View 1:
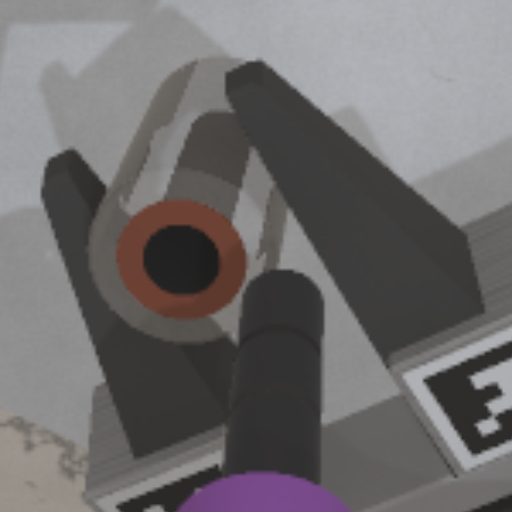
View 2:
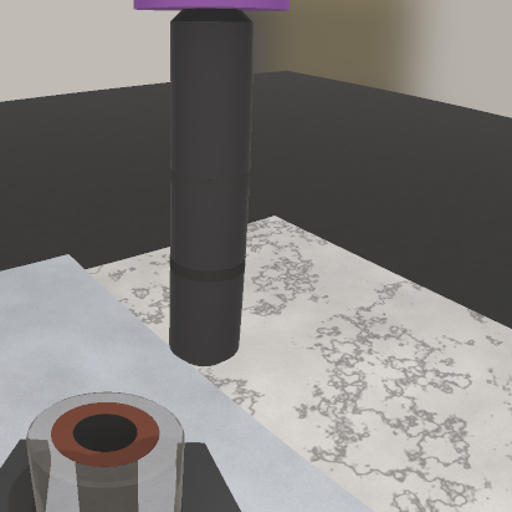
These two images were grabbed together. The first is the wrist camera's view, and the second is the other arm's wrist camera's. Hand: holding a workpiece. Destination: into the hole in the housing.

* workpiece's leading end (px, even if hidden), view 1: (283, 298)
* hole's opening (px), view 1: (181, 260)
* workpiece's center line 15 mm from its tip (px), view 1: (275, 409)
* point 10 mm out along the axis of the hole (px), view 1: (164, 312)
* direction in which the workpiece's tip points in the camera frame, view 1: [-0.02, -0.36, 0.93]
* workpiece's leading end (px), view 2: (203, 352)
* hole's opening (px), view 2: (105, 432)
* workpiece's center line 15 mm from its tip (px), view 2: (209, 198)
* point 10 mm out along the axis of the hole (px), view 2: (102, 352)
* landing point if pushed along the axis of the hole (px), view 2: (198, 446)
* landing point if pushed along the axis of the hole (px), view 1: (292, 239)
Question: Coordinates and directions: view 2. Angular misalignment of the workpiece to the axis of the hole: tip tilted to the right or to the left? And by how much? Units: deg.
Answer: 0 degrees
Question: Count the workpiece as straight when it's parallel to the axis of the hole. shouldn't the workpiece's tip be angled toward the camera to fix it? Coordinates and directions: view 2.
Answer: yes
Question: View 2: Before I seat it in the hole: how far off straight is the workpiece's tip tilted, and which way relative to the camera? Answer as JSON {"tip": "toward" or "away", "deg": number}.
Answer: {"tip": "away", "deg": 5}
